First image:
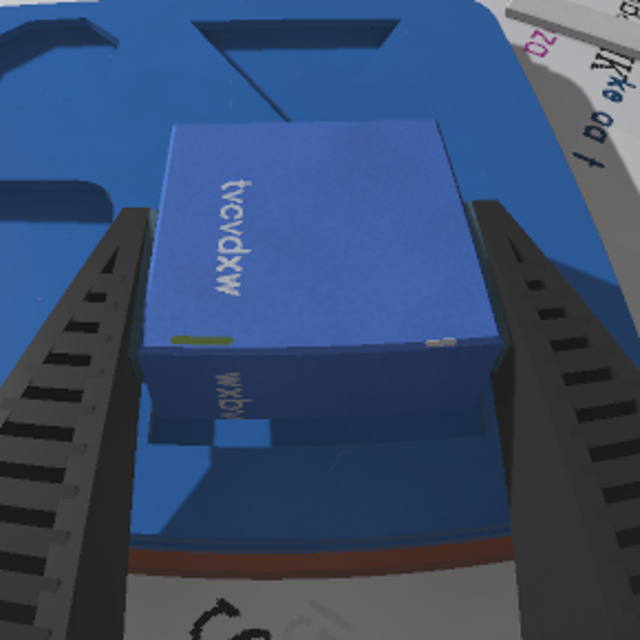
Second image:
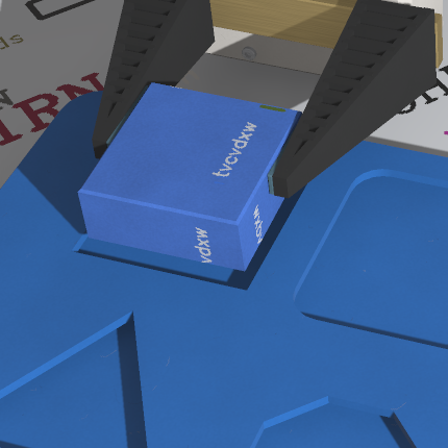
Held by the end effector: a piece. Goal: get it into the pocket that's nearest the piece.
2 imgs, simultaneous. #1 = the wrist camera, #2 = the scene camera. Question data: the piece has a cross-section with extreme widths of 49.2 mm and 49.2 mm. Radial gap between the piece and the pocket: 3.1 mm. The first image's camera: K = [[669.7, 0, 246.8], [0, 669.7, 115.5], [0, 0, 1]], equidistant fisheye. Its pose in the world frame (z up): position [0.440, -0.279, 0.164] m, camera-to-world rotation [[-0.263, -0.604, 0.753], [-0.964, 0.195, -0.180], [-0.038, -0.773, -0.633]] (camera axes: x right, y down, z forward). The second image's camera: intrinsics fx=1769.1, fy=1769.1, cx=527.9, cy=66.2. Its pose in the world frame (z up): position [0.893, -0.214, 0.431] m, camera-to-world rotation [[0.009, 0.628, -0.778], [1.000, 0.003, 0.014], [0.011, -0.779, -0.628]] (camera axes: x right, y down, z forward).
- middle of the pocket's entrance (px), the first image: (315, 304)
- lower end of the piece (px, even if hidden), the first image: (310, 296)
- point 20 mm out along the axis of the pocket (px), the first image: (320, 233)
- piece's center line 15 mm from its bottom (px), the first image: (313, 239)
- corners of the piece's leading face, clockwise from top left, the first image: (186, 203), (420, 198), (466, 406), (162, 415)
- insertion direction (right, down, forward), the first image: [0.04, 0.77, 0.63]
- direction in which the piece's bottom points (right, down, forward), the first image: [0.03, 0.80, 0.60]
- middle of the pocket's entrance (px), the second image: (197, 207)
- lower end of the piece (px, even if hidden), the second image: (200, 198)
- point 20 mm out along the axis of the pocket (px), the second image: (190, 157)
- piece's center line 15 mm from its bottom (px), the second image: (194, 161)
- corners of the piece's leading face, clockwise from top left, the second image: (161, 131), (303, 159), (243, 270), (92, 238)
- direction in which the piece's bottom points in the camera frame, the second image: [0.00, 0.76, 0.65]
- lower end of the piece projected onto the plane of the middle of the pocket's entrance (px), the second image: (201, 206)
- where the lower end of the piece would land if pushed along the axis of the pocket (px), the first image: (309, 307)
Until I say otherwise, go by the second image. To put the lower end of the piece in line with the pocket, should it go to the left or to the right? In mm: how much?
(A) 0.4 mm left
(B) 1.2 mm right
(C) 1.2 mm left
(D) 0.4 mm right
C
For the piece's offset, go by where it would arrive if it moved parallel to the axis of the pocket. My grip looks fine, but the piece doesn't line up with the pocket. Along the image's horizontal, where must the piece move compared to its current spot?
To the left of it.
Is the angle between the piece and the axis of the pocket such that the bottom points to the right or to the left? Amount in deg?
1.2° right
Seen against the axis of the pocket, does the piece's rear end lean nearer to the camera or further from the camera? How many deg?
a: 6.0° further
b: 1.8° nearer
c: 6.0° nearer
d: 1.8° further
b
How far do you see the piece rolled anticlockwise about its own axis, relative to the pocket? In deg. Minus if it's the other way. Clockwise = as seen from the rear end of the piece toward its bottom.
+0.3
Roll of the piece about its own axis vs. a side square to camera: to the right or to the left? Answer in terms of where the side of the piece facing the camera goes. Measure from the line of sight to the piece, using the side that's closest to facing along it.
left
